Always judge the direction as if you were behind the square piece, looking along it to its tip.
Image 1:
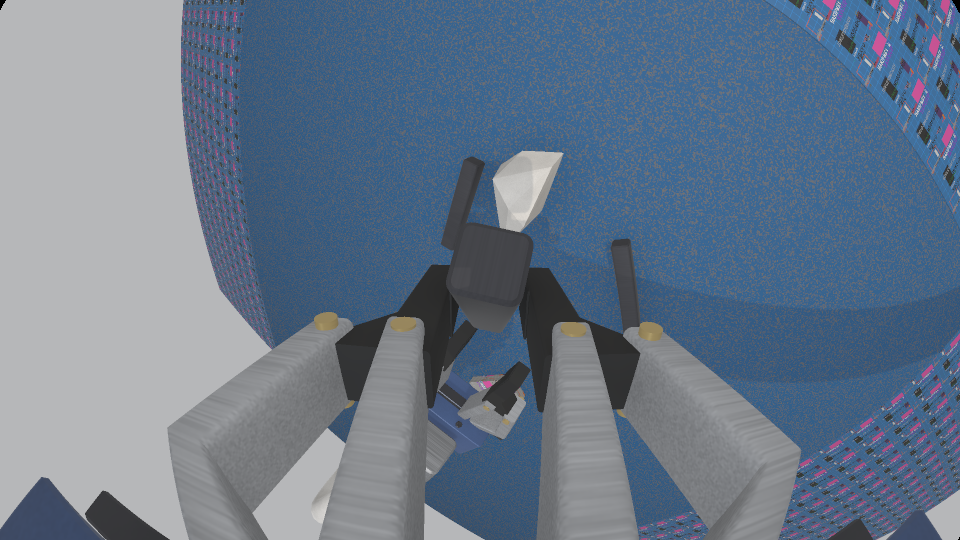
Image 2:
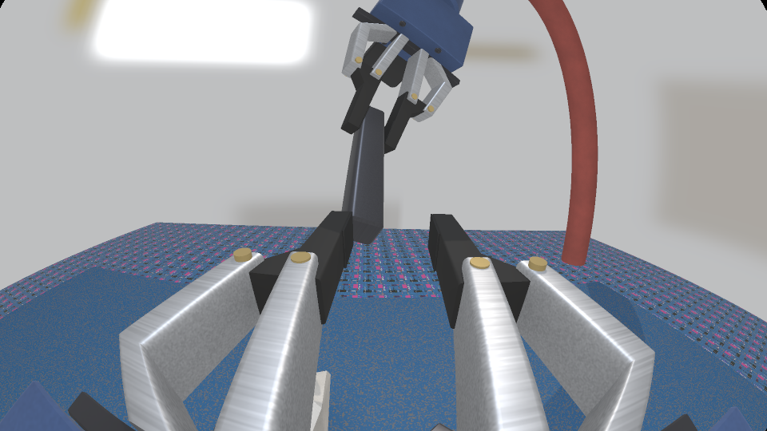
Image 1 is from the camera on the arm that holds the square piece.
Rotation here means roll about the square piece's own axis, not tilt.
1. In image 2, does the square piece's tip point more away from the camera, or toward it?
Toward
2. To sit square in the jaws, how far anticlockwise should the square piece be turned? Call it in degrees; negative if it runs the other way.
12
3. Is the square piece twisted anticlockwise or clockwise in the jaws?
Clockwise
